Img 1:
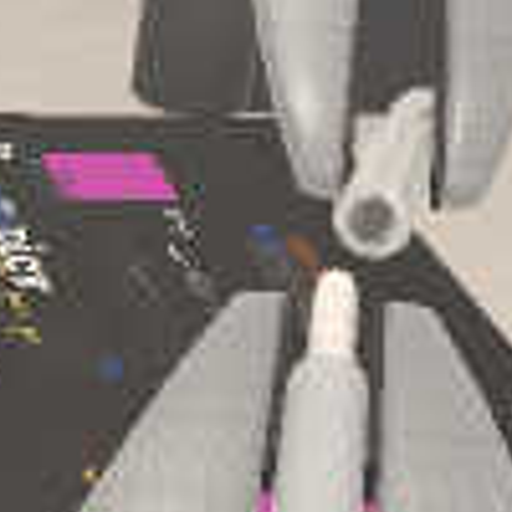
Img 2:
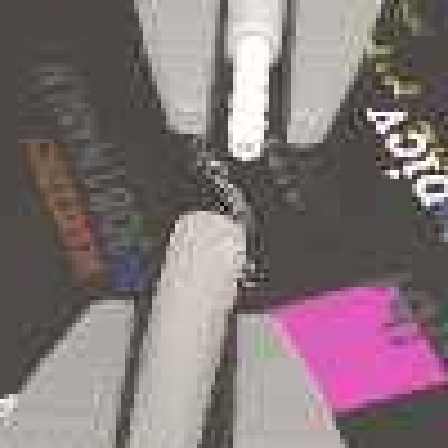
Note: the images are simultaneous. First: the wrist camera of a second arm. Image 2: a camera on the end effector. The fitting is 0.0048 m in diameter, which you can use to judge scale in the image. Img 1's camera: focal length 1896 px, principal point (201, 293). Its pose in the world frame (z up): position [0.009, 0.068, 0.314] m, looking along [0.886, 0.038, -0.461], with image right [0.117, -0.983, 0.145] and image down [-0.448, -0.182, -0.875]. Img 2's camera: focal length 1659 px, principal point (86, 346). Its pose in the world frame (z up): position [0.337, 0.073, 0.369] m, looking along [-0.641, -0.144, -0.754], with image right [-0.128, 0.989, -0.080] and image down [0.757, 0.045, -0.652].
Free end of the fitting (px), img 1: (336, 286)
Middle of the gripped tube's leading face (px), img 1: (372, 220)
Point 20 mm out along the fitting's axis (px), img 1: (343, 200)
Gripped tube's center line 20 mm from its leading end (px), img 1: (396, 173)
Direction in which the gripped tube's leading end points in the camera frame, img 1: [-0.22, 0.32, -0.92]
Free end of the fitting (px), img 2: (245, 147)
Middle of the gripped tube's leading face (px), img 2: (211, 233)
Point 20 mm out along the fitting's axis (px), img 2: (237, 260)
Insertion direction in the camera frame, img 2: [0.11, -0.74, 0.67]
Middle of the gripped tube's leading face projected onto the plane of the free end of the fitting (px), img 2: (219, 145)
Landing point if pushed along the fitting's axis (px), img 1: (368, 289)

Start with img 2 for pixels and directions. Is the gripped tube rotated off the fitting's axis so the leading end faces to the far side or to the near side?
Near side

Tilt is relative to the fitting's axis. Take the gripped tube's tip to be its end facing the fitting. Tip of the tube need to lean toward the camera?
No

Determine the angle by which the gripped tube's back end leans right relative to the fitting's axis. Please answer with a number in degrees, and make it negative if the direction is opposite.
-7.8

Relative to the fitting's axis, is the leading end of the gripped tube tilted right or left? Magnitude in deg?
7.8° right

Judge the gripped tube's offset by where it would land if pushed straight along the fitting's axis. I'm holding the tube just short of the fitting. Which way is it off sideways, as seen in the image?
Left.

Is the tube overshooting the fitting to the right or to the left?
left

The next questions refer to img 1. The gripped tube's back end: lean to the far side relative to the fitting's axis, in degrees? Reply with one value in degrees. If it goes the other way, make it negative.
9.5

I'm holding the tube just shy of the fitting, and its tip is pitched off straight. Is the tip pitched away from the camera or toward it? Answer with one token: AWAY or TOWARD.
TOWARD
